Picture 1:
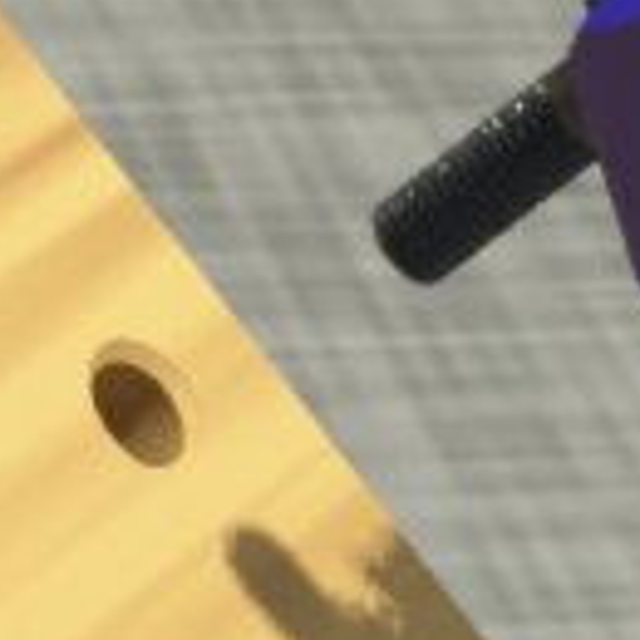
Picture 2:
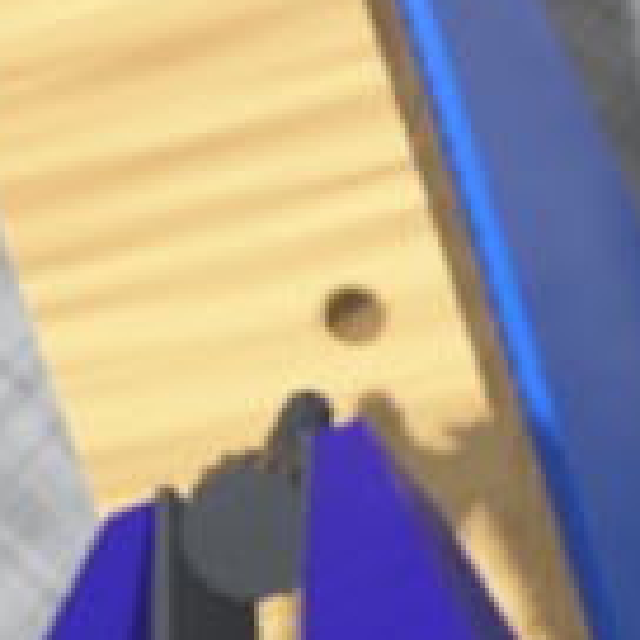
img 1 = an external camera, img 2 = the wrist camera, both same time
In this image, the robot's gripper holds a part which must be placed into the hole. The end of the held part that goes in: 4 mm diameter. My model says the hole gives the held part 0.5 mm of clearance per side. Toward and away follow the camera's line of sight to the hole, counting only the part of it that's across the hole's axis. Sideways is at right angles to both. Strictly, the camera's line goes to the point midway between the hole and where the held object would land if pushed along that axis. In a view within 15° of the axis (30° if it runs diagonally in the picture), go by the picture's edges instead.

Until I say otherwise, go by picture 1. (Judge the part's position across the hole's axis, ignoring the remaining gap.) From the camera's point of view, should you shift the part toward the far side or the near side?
The far side
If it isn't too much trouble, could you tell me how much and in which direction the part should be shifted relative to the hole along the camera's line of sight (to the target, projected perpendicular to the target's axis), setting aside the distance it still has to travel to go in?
1.2 mm away from the camera
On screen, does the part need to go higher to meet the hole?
Yes
